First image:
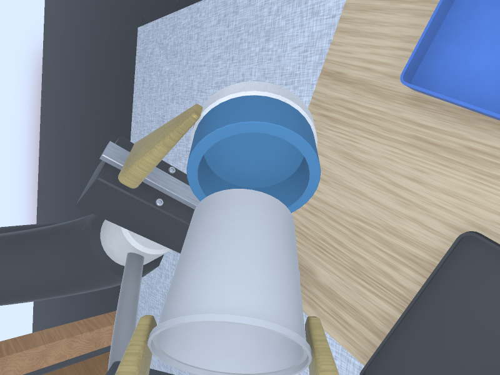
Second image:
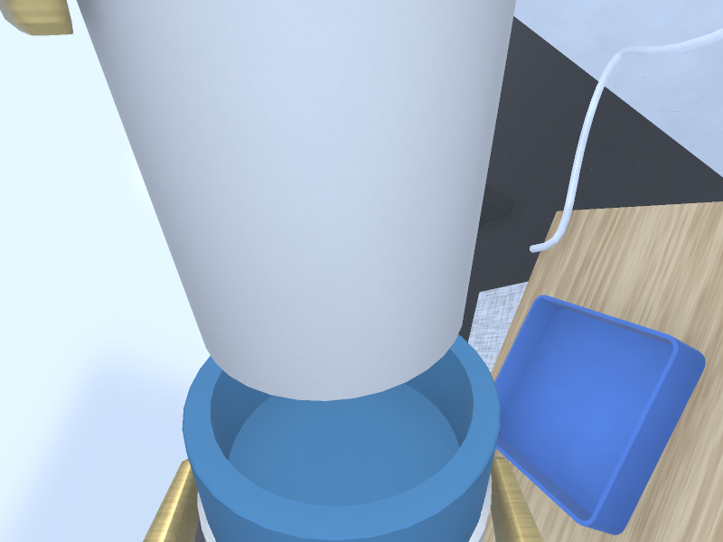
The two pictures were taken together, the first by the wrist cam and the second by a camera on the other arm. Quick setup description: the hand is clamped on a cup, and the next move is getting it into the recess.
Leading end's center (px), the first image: [243, 224]
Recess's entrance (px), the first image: [253, 179]
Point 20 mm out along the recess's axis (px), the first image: [252, 208]
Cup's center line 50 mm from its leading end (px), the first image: [231, 336]
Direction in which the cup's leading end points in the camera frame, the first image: [0.07, -0.70, 0.71]
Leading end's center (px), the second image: [333, 300]
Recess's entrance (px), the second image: [342, 385]
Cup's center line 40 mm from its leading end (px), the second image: [311, 63]
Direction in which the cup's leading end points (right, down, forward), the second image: [0.04, 0.83, 0.56]
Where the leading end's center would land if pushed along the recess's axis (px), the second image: [338, 405]
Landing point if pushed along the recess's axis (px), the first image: [245, 184]
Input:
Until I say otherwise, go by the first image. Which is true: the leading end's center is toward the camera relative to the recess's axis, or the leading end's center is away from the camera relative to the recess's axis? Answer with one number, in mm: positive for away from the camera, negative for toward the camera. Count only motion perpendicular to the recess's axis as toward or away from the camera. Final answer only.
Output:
4.0
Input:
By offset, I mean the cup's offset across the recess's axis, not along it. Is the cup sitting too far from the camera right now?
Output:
Yes
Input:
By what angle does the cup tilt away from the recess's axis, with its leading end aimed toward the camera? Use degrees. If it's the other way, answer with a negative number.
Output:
1
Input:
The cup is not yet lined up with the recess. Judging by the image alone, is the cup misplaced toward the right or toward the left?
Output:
Toward the left
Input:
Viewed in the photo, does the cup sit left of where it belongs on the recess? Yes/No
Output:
Yes
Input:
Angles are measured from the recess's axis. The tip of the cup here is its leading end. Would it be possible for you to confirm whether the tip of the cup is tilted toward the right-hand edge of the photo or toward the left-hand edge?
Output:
It is tilted toward the right-hand edge.
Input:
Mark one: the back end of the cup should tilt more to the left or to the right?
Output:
right
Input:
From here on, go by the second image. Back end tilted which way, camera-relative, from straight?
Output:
Toward the camera.
